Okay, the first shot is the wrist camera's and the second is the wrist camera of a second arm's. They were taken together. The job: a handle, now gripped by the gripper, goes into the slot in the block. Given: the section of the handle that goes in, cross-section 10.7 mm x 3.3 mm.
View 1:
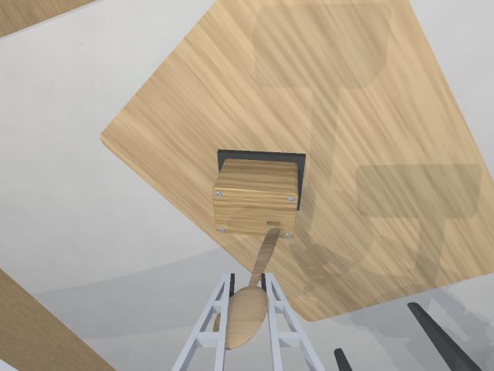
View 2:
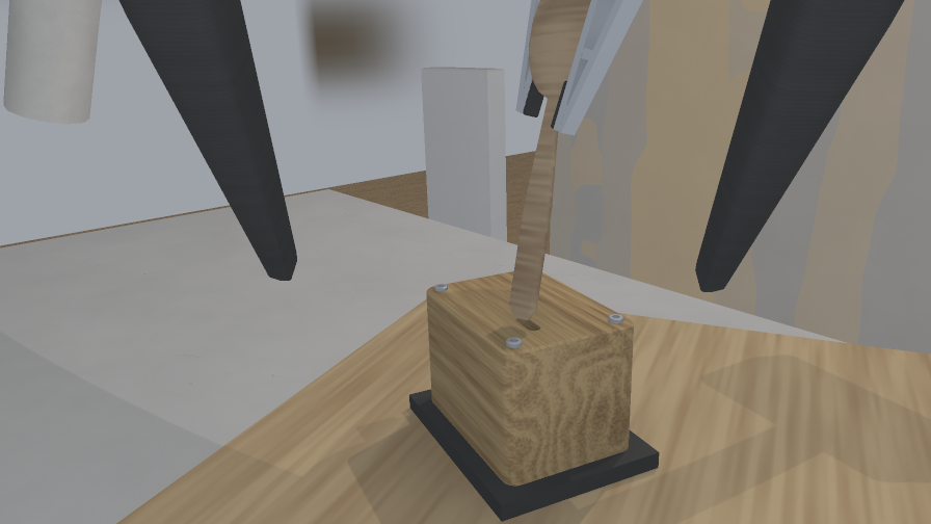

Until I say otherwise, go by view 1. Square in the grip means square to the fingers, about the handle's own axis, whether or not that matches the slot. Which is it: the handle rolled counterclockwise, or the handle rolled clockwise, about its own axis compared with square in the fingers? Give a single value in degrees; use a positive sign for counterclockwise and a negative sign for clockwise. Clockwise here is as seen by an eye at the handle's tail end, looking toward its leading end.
17.7
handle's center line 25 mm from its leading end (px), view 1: (268, 244)
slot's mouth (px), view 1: (273, 223)
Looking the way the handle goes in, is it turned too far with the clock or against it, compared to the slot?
Against it
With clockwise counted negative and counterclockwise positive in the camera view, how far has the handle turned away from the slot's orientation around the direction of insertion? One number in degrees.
+20.0°
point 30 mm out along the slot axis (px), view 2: (527, 236)
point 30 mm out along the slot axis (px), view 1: (271, 251)
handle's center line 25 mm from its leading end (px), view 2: (532, 242)
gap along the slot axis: 3.1 mm
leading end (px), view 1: (274, 229)
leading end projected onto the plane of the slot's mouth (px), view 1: (275, 226)
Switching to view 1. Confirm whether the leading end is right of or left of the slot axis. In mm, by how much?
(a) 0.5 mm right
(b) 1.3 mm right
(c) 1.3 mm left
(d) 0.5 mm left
b
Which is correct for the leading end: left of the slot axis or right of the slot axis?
right
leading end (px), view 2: (520, 318)
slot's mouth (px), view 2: (528, 324)
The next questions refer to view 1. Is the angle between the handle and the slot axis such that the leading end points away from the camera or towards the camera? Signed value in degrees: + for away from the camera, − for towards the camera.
14.9
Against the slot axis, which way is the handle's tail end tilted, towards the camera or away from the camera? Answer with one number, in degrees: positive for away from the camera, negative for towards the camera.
-14.9
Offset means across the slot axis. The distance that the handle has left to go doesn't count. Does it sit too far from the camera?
Yes.
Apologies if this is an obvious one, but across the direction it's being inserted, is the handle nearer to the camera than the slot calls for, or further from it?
further
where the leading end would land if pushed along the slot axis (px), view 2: (521, 327)
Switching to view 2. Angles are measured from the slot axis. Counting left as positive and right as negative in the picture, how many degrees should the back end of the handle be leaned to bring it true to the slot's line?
8.9°
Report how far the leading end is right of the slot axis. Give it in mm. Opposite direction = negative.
-2.3
